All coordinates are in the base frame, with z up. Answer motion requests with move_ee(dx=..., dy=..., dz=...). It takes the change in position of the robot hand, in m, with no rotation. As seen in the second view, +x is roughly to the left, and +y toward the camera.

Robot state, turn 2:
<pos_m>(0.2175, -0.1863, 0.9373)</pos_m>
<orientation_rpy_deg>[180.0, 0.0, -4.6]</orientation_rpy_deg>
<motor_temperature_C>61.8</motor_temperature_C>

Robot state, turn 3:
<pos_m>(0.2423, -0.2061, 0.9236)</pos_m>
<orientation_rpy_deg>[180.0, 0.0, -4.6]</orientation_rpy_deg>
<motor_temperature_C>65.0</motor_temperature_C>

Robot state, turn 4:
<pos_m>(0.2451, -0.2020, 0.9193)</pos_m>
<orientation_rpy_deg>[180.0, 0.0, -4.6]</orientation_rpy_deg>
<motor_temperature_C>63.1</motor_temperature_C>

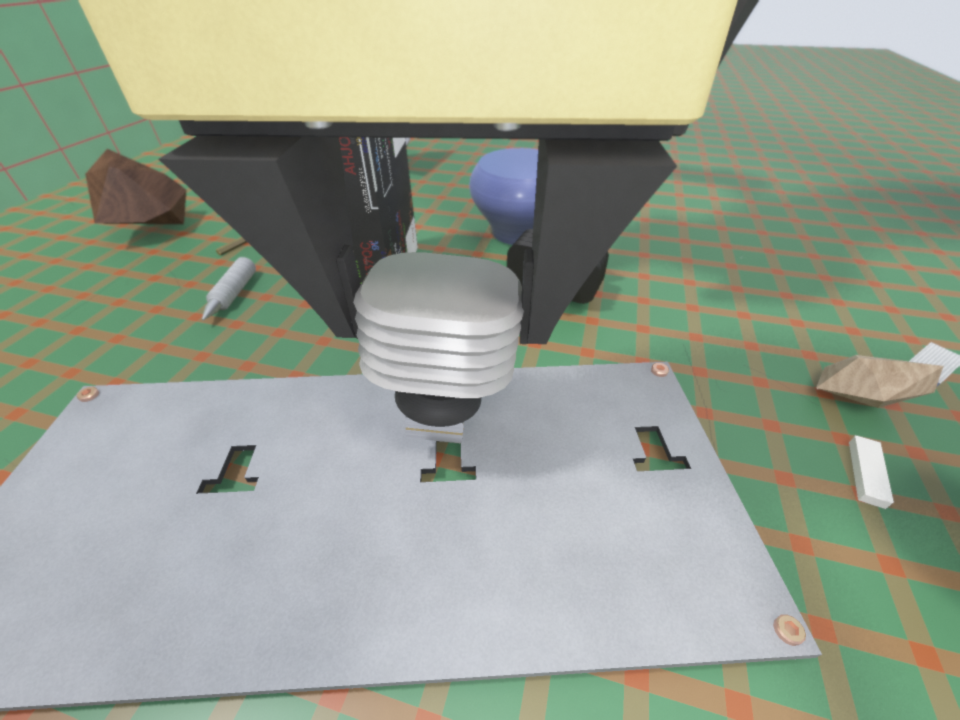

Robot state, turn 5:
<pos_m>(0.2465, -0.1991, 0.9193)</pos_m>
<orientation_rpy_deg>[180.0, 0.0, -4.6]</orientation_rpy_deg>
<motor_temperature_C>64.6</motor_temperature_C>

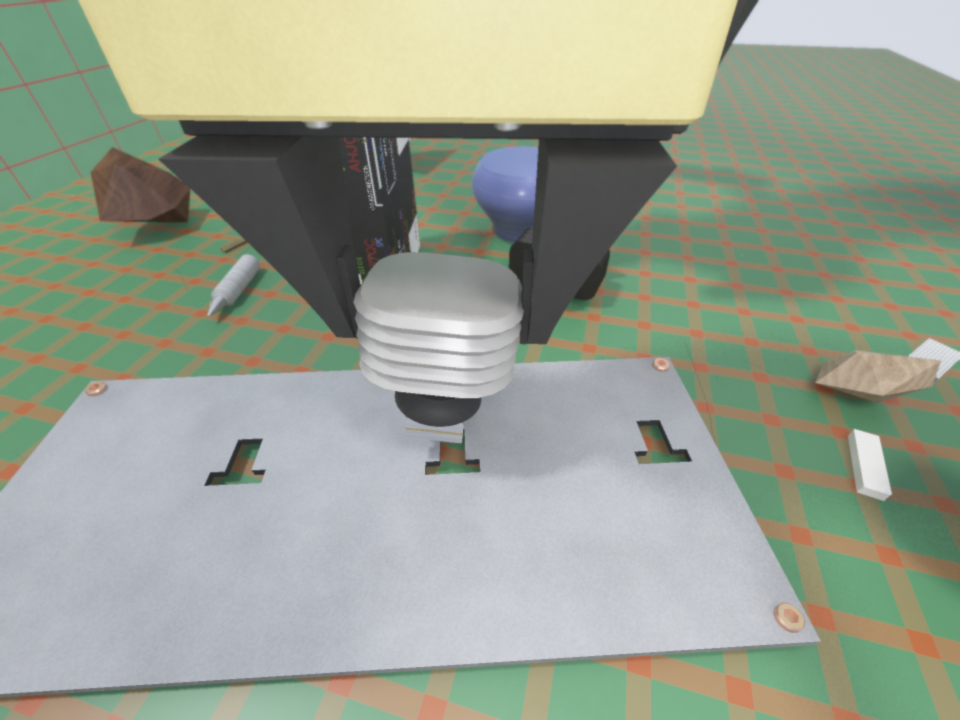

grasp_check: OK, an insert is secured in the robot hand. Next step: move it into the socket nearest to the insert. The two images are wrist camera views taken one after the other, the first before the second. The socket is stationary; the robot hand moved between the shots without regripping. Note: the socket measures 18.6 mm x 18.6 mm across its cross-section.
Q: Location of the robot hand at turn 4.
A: (0.2451, -0.2020, 0.9193)
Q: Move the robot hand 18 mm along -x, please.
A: move_ee(dx=-0.0180, dy=0.0000, dz=0.0000)
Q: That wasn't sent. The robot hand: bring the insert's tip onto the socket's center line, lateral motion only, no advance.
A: move_ee(dx=-0.0047, dy=0.0042, dz=0.0000)
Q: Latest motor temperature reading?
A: 64.6 C
